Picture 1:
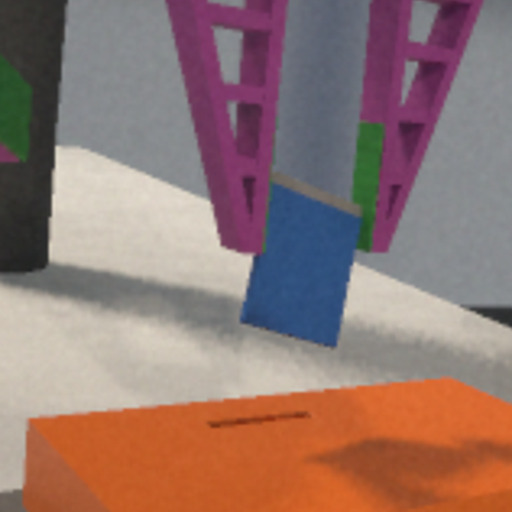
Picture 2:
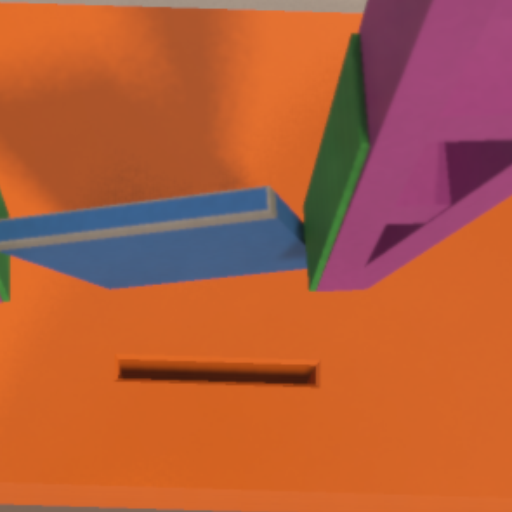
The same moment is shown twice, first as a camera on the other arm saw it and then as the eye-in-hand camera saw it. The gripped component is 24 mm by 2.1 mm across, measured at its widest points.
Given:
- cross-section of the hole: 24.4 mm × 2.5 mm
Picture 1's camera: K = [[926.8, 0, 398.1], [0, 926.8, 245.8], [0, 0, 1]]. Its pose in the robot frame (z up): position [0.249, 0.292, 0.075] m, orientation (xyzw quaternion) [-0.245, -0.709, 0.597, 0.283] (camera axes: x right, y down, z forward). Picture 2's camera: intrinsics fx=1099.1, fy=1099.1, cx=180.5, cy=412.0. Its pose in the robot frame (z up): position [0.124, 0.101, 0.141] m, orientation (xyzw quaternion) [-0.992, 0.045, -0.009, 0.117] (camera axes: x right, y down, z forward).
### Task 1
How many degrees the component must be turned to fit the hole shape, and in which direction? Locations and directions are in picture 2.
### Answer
3.9° clockwise
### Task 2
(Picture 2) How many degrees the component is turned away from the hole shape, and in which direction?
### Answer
3.9° counterclockwise
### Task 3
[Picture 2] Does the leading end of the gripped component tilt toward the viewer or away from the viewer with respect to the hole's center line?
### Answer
away
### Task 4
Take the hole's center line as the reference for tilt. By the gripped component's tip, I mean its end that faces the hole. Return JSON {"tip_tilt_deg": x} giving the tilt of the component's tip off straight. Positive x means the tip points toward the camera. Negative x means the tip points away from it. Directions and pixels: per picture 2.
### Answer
{"tip_tilt_deg": -15.1}
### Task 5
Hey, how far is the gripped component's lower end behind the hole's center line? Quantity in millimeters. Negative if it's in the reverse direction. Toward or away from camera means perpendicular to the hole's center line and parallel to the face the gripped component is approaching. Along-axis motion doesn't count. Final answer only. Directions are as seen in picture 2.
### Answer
+5.7
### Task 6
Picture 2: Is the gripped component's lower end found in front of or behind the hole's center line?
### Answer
behind
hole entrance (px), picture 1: [262, 418]
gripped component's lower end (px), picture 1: [289, 335]
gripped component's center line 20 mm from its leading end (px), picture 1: [308, 243]
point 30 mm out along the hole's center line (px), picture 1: [275, 281]
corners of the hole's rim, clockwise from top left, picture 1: [207, 422], [308, 411], [314, 415], [213, 426]
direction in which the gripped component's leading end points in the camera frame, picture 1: [-0.18, 0.96, -0.22]
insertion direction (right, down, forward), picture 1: [-0.11, 0.99, 0.13]
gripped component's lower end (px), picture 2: [215, 268]
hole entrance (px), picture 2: [217, 370]
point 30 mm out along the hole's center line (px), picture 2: [229, 287]
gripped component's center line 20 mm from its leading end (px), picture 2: [163, 240]
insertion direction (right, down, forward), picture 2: [-0.01, 0.23, 0.97]
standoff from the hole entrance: 19.7 mm
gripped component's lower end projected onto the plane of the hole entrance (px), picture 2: [209, 325]
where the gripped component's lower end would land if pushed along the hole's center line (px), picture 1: [280, 427]
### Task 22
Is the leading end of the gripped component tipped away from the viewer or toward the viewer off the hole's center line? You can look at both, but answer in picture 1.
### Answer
toward
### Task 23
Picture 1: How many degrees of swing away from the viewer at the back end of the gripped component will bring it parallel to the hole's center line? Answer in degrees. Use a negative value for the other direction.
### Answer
-19.4
